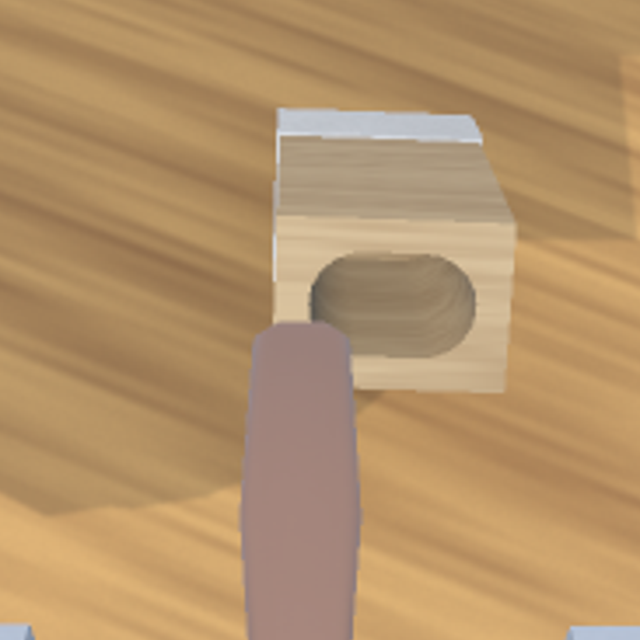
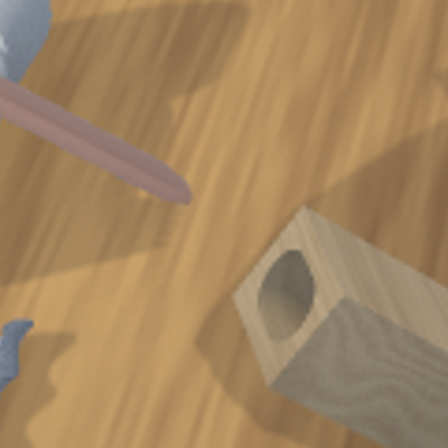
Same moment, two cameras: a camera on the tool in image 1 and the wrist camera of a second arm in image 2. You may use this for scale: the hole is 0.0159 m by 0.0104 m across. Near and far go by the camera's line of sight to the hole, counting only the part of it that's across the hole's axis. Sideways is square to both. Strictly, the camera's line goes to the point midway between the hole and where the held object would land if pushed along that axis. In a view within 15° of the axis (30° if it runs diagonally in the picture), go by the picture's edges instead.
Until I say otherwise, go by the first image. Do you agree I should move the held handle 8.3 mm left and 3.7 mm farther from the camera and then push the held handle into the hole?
No. That move goes the wrong way. Move the held handle 8.3 mm right and 3.7 mm farther from the camera. Then push it straight in.
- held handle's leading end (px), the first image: (301, 330)
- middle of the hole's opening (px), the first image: (392, 305)
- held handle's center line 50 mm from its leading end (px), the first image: (300, 597)
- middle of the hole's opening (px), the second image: (285, 295)
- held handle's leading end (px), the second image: (186, 193)
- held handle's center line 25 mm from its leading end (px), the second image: (28, 110)
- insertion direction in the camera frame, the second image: [0.75, 0.31, 0.58]
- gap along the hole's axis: 16.9 mm
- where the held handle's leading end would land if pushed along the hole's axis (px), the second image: (282, 246)
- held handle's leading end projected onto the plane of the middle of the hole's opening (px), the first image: (301, 276)

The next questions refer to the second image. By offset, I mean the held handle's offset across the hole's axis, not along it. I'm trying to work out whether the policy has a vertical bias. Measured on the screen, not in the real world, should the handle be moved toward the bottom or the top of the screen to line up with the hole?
Bottom

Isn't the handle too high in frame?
Yes
